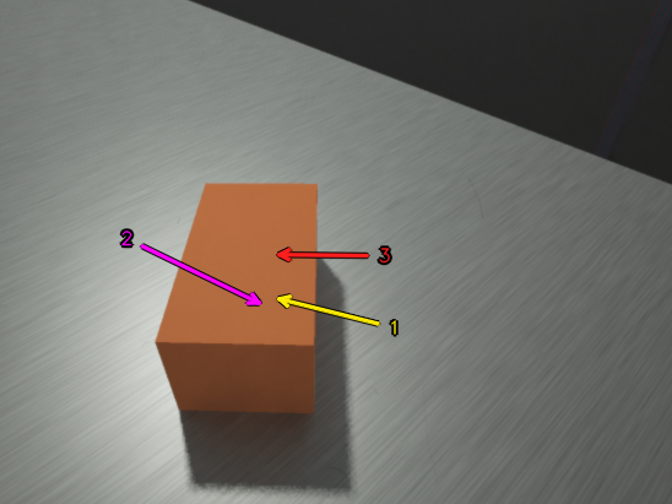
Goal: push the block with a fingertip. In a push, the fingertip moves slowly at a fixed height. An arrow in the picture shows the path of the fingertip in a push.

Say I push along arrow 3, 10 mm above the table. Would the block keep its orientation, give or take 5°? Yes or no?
No
